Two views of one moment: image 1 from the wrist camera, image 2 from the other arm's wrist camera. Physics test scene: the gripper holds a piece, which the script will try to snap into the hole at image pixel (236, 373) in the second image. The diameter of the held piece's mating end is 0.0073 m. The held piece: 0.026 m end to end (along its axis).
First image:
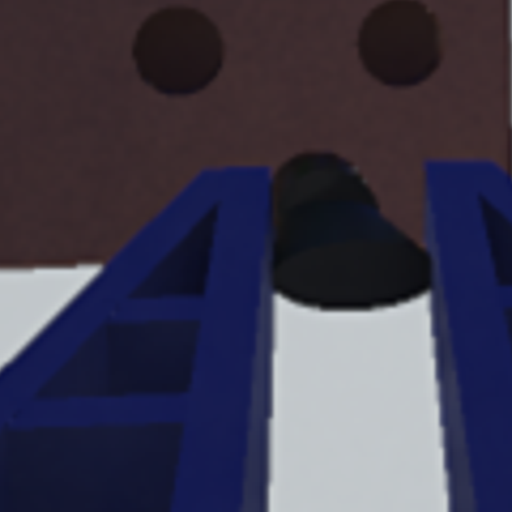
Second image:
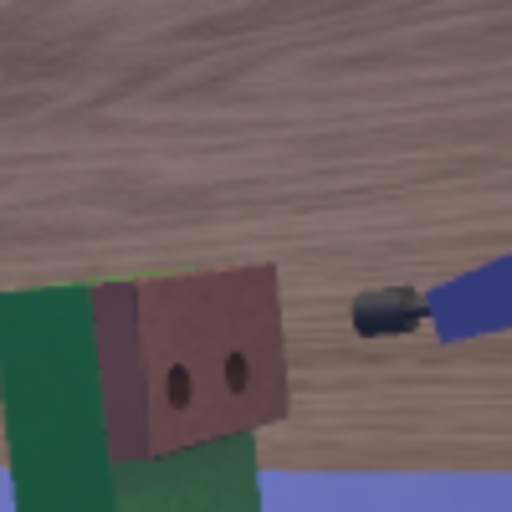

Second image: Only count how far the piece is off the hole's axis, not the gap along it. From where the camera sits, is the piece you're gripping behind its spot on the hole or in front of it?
In front

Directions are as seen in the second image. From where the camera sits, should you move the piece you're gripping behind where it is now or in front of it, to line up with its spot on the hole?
Behind

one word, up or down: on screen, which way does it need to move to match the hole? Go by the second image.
down

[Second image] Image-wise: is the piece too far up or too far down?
Too far up

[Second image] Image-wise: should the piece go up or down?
Down
